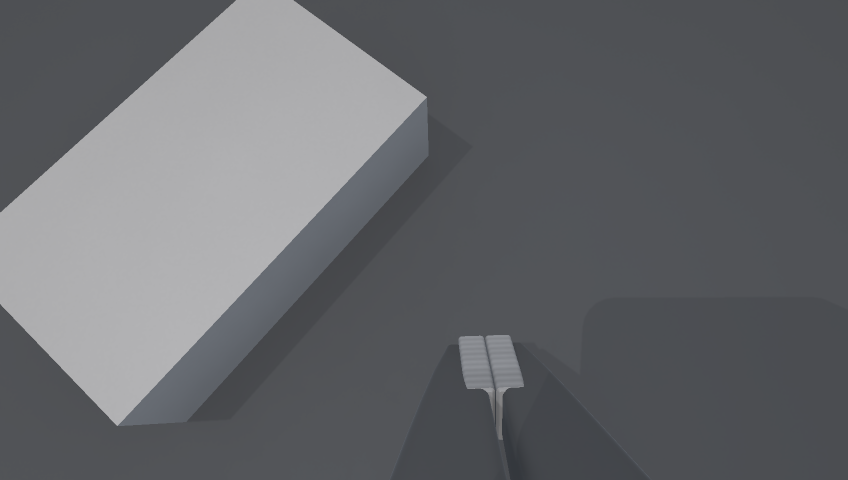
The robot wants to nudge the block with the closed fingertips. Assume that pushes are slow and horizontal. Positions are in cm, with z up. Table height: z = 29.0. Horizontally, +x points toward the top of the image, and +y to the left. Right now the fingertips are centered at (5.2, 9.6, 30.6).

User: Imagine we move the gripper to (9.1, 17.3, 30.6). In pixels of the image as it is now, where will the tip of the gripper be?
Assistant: (132, 181)

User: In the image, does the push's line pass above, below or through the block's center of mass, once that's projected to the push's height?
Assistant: Below it

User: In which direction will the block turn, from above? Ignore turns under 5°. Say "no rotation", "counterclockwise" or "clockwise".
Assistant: clockwise

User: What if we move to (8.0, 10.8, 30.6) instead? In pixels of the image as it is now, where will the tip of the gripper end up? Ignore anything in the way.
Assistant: (423, 223)

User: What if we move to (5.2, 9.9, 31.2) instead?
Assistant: (467, 355)

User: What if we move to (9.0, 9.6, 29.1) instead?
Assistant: (474, 205)
